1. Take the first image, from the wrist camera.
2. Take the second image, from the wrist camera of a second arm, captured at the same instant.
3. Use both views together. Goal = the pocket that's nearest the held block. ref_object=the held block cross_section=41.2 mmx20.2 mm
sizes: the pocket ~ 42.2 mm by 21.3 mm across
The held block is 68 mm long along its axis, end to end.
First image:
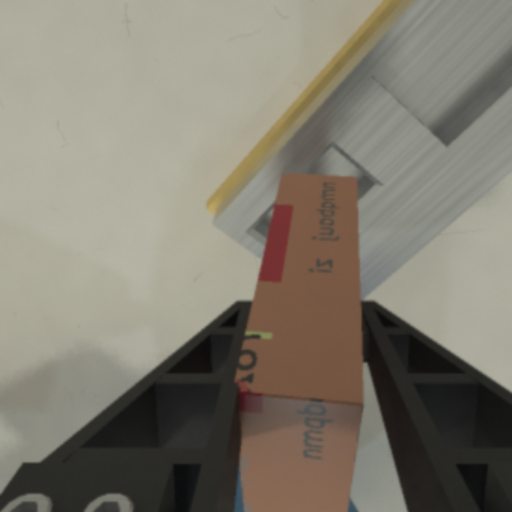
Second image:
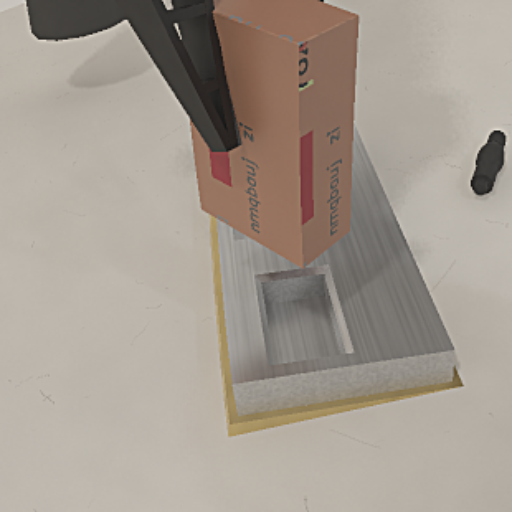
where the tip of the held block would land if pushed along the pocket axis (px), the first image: (311, 190)
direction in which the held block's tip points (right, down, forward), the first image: [0.11, -0.55, 0.83]
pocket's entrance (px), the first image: (313, 209)
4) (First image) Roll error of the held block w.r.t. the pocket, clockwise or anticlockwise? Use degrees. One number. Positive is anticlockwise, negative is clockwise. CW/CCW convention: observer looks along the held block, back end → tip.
40
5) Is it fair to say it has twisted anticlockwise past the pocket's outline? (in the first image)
Yes
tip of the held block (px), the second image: (273, 220)
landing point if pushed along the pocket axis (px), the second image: (281, 304)
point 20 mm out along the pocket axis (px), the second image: (296, 257)
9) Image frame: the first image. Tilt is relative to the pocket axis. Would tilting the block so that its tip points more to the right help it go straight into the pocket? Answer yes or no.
no
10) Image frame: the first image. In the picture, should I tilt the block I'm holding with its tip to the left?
Yes
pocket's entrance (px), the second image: (300, 311)
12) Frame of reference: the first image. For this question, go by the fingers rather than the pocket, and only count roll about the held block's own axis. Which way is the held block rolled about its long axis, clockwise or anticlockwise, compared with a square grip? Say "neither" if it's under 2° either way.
neither
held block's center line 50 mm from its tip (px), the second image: (266, 69)
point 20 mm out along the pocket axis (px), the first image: (316, 238)
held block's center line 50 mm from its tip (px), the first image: (303, 380)
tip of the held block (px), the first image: (316, 234)
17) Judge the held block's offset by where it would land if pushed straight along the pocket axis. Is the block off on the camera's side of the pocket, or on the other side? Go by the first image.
the camera's side
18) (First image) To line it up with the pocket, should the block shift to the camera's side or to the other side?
the other side
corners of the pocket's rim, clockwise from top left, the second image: (260, 277), (323, 268), (346, 349), (274, 360)
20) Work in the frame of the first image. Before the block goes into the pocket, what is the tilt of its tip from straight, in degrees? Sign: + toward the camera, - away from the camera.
+6°
